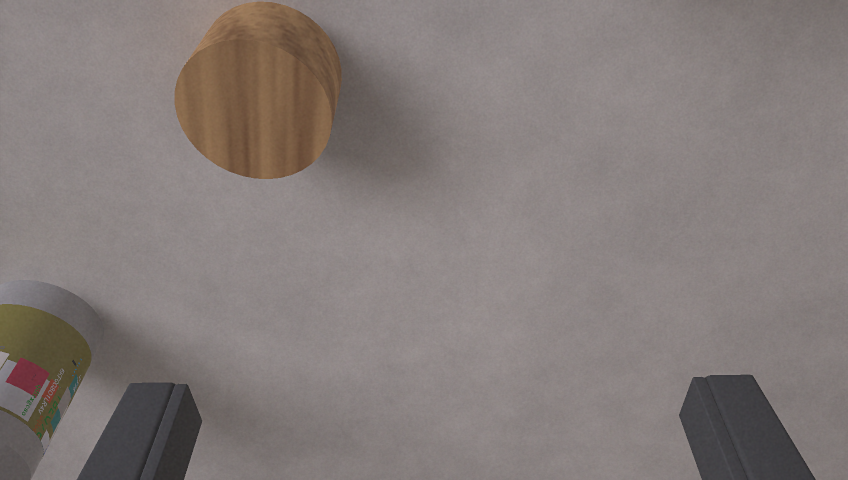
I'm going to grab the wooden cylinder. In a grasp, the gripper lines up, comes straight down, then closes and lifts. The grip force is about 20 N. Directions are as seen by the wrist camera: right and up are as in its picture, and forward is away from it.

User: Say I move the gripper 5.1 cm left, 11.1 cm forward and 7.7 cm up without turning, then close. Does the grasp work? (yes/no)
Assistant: yes

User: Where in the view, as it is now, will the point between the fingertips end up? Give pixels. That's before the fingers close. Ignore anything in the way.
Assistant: [279, 89]

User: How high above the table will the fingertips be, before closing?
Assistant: 0.8 cm

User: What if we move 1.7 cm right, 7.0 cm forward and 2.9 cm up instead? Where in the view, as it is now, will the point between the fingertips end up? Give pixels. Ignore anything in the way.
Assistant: [493, 229]

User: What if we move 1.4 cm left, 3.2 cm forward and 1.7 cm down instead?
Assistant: [372, 439]

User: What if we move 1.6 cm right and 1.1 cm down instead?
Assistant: [533, 466]
